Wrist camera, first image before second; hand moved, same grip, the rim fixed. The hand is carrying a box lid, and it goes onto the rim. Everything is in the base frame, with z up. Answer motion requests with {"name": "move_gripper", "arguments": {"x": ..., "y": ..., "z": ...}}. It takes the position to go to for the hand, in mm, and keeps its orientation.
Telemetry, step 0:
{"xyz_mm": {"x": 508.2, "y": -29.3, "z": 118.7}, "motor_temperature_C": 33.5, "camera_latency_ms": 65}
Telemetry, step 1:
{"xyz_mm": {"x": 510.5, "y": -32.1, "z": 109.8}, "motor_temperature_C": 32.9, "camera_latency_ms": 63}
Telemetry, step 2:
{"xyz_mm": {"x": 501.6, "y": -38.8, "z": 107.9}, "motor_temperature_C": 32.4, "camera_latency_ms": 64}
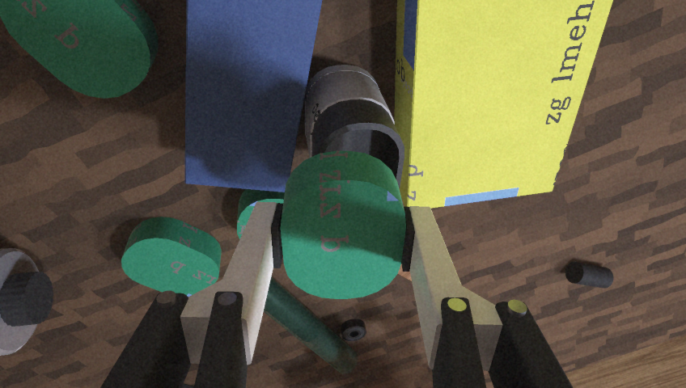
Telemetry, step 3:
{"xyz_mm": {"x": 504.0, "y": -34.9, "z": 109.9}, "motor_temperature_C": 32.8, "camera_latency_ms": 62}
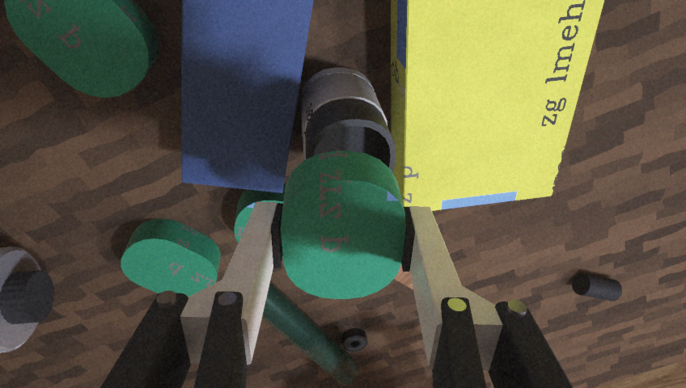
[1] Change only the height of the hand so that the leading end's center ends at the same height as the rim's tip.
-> {"name": "move_gripper", "arguments": {"x": 504.0, "y": -34.9, "z": 84.9}}
